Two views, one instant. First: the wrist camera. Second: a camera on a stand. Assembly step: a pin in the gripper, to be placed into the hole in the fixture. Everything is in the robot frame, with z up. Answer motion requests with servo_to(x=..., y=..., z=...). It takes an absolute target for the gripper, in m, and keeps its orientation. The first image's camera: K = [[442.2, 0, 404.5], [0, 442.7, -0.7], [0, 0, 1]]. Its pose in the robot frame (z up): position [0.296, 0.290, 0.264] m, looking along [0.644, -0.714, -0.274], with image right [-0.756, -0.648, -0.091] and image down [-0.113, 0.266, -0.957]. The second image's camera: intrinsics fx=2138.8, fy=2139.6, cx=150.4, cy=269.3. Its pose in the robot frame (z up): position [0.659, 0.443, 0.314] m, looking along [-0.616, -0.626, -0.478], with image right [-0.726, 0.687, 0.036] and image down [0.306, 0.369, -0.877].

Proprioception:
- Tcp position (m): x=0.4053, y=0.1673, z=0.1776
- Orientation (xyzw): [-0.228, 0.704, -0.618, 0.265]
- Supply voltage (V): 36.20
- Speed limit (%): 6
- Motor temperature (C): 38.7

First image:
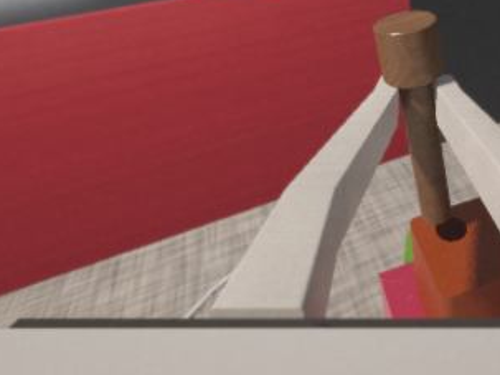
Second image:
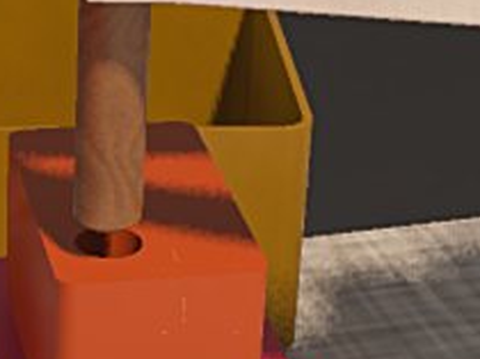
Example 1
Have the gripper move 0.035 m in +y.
servo_to(x=0.4053, y=0.2023, z=0.1776)
